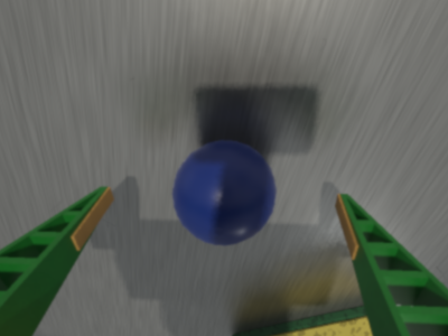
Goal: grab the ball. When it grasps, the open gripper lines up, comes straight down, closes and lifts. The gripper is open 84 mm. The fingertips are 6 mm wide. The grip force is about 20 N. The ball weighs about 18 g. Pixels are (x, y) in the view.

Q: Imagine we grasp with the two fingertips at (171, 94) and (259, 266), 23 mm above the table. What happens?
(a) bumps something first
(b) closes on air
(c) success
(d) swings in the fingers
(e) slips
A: c
